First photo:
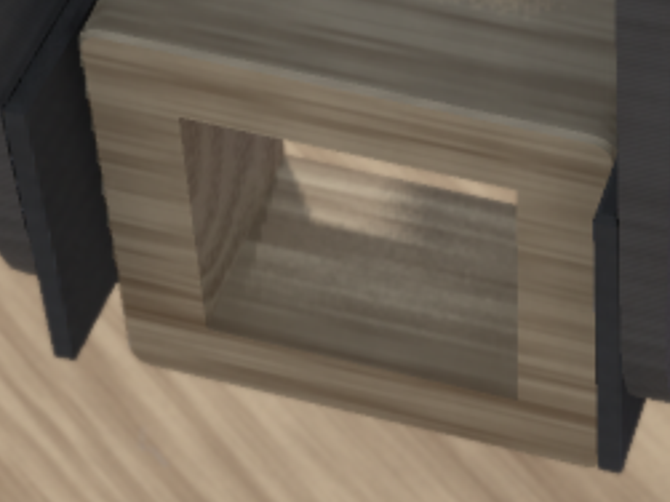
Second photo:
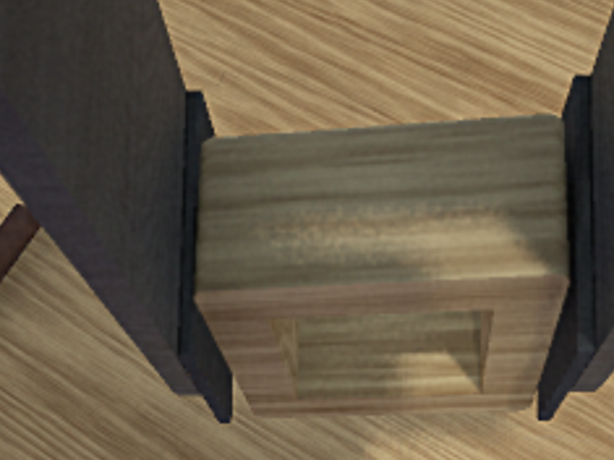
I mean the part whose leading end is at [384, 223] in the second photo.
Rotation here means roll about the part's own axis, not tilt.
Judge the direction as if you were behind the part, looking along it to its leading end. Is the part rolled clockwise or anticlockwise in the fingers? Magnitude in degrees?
Anticlockwise, 3 degrees
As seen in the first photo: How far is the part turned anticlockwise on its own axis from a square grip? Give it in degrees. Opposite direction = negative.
-3
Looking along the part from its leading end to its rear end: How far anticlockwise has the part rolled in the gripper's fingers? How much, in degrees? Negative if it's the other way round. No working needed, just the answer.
-3
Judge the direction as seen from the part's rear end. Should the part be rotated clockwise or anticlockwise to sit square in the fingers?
Clockwise
